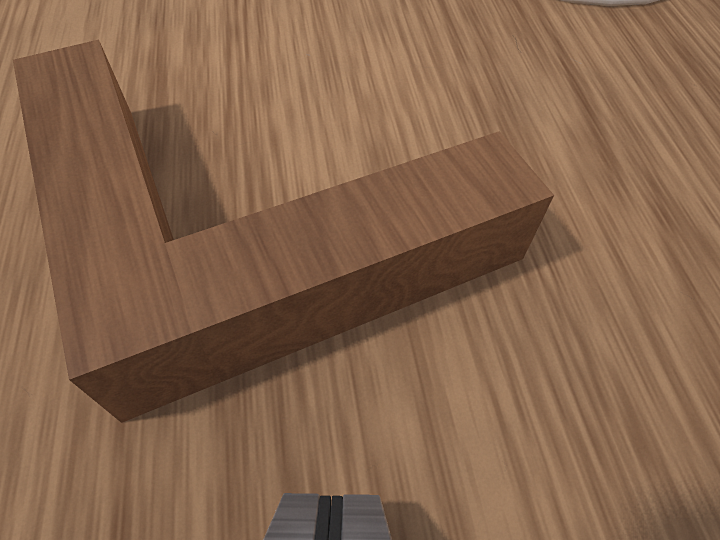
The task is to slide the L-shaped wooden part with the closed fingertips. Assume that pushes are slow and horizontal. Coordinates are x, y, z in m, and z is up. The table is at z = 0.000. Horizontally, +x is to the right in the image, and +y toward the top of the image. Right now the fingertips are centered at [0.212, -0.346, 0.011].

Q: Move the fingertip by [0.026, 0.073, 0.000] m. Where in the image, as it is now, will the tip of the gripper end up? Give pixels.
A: [434, 219]

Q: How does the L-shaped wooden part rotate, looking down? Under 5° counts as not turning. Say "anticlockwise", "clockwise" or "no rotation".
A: anticlockwise

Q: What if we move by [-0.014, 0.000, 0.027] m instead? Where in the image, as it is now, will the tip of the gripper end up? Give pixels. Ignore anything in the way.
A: [235, 488]

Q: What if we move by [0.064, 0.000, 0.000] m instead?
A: [658, 516]

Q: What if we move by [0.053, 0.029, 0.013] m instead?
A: [593, 352]
